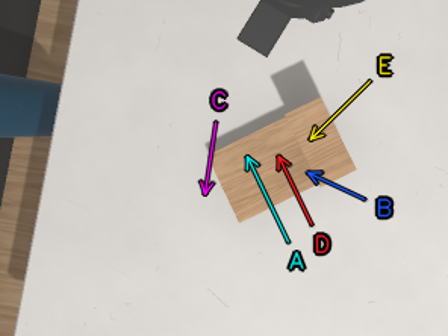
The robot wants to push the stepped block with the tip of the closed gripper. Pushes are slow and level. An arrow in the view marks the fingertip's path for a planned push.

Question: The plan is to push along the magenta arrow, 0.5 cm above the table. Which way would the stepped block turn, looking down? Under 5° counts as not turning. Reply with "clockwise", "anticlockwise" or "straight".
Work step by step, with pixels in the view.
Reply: The push goes from (215, 122) to (205, 194).
In the view, it goes mostly down.
The center of mass is at (297, 152).
The push's line passes left of the center of mass.
Pushing down, left of the center of mass, turns it counterclockwise.
Answer: anticlockwise
